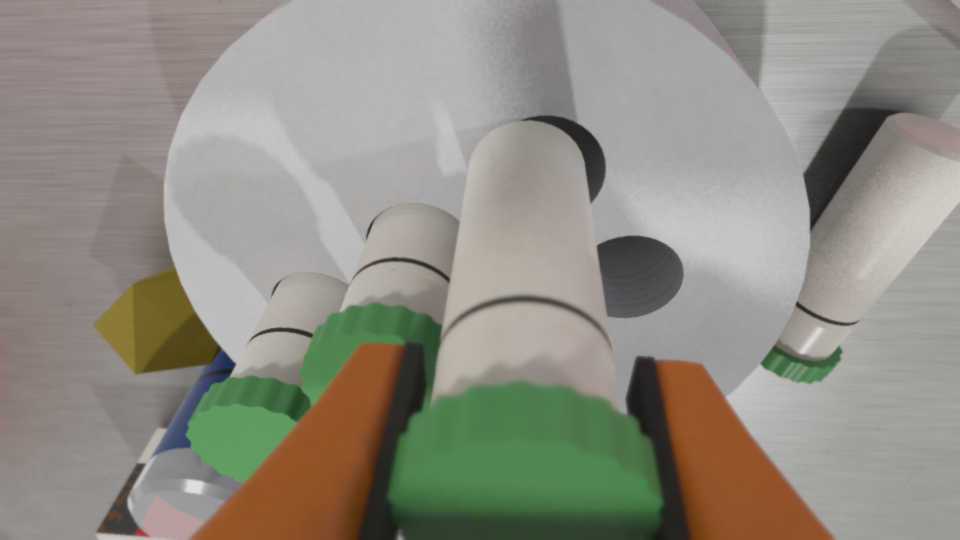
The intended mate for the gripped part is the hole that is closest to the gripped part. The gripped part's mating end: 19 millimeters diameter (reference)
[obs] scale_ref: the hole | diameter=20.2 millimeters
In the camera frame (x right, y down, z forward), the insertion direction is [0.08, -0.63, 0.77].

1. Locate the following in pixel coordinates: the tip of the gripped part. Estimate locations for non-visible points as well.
(526, 171)
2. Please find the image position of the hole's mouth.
(544, 172)
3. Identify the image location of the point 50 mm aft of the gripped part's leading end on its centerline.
(524, 423)
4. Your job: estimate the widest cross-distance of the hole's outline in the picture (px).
123 px
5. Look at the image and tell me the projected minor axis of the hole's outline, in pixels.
107 px
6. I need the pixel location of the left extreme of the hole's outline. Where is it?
(483, 172)
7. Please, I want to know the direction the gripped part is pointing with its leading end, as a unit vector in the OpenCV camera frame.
[0.06, -0.63, 0.77]
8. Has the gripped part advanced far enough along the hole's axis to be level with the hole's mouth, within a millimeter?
Yes
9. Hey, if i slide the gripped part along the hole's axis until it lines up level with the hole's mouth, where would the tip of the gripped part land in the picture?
(526, 170)
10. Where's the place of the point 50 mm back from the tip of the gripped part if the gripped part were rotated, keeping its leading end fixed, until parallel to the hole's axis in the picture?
(517, 422)
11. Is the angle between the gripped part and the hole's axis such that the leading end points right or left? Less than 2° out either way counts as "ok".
ok
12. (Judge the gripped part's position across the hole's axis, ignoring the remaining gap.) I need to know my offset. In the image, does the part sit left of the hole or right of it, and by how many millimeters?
Left of it, 2.9 mm
